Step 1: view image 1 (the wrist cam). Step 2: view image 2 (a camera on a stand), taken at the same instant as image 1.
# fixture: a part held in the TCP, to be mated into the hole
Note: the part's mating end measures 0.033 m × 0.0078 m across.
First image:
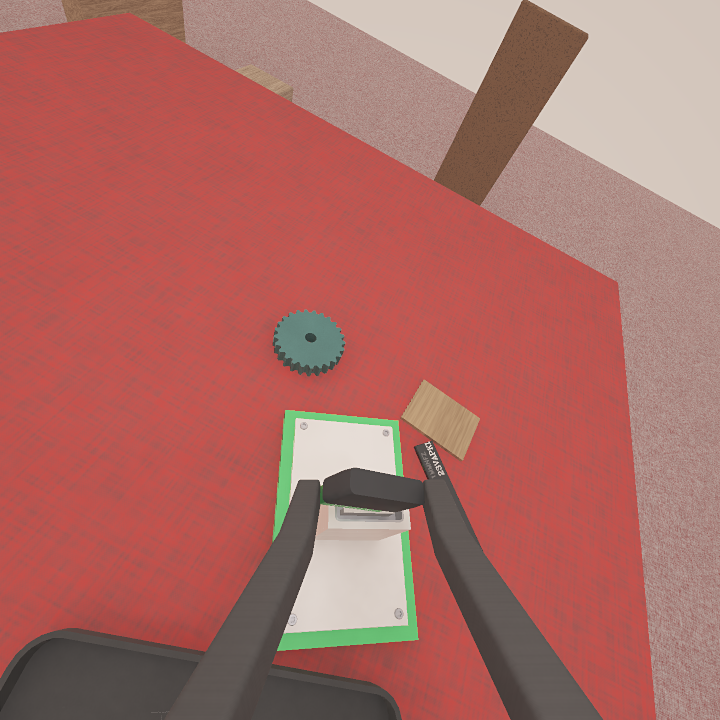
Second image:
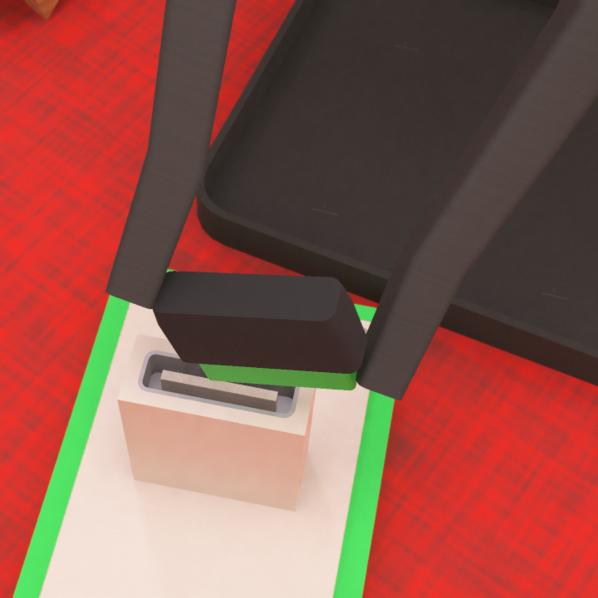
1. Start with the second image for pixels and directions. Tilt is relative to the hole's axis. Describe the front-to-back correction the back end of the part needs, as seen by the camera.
Leaning toward the camera

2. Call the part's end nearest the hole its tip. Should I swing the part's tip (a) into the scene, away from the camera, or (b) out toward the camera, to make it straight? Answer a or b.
a

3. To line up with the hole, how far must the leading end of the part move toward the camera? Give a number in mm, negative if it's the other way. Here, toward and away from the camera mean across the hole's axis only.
-4

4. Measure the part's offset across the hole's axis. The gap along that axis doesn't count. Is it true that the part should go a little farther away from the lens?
Yes

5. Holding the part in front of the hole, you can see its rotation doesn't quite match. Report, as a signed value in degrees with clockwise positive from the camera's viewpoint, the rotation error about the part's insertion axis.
+2 degrees

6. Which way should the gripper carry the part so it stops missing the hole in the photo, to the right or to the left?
It should carry it to the left.

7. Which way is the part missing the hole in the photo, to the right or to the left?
It's missing it to the right.
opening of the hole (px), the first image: (370, 510)
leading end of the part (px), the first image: (350, 499)
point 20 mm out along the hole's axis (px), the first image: (384, 502)
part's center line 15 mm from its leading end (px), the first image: (369, 493)
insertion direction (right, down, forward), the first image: [-0.29, 0.52, 0.80]
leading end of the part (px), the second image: (283, 369)
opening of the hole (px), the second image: (219, 383)
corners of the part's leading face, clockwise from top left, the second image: (216, 349), (362, 358), (355, 391), (206, 380)
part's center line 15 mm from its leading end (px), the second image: (263, 332)
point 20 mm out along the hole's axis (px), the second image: (217, 341)
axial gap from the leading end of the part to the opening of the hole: 16 mm
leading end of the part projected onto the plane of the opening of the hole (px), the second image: (281, 402)
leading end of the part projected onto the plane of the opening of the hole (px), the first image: (341, 506)

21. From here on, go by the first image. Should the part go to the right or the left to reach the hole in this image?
The right

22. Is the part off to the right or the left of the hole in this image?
The left
